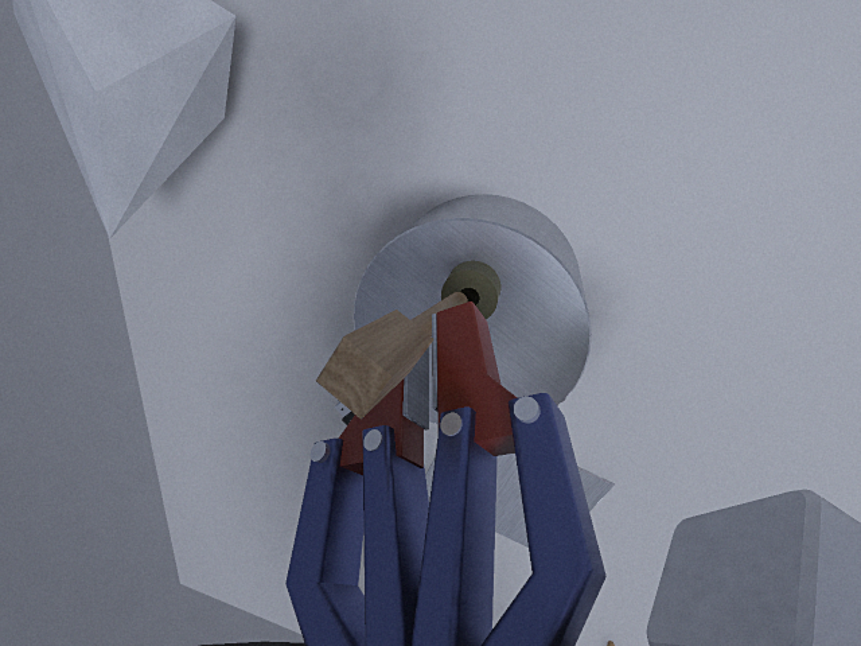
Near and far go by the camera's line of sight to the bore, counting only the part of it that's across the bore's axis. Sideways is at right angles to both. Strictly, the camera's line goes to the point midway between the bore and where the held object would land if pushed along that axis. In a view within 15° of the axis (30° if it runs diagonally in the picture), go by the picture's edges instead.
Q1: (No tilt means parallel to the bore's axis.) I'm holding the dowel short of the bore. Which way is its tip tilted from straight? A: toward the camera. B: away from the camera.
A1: B

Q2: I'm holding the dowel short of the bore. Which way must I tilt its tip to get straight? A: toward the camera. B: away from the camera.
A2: A

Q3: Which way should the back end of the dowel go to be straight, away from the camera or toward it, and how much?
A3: Away from the camera, 10.4 degrees.

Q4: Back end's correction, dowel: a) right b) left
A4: a

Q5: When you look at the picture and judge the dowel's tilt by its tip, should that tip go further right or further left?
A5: The tip should go further left.

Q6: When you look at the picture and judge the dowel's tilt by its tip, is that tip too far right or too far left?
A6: The tip is too far right.

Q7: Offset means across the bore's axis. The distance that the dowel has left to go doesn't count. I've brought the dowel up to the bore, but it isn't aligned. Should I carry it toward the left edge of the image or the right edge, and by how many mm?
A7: The right edge, 2.8 mm

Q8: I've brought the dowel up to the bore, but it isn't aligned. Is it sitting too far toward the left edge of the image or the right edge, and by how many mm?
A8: The left edge, 2.8 mm

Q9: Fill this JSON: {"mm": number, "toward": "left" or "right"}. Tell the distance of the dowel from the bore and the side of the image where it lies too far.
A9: {"mm": 2.8, "toward": "left"}
